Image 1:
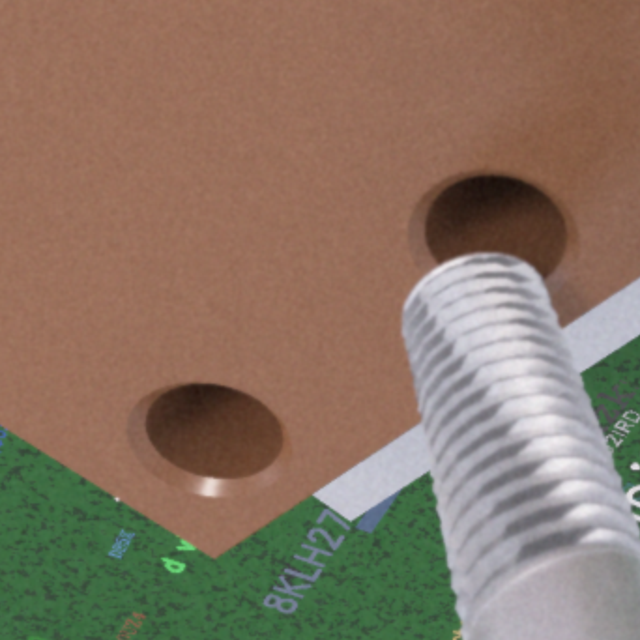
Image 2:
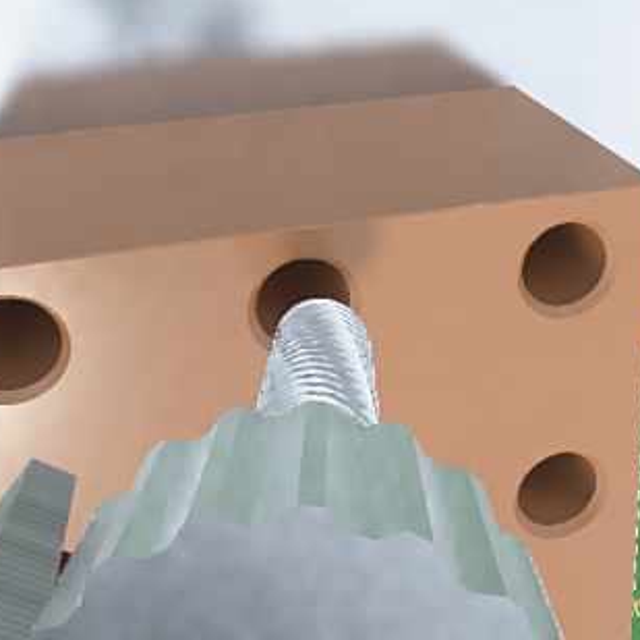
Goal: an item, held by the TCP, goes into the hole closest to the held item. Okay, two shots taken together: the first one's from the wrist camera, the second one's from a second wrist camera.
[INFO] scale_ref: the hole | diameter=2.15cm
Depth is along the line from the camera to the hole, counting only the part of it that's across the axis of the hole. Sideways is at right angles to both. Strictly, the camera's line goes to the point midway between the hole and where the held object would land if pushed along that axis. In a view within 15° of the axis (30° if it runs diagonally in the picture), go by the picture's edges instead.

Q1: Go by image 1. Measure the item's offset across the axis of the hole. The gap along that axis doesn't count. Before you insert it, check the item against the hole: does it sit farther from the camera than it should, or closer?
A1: Farther
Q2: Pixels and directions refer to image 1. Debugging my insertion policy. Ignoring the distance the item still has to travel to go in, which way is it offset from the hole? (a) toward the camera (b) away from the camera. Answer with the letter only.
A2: b
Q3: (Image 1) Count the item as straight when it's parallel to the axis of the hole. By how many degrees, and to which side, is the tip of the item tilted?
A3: 20° to the left
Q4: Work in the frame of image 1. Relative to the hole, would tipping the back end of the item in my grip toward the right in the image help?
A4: No
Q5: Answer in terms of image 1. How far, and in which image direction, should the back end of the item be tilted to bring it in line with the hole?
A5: 20° to the left
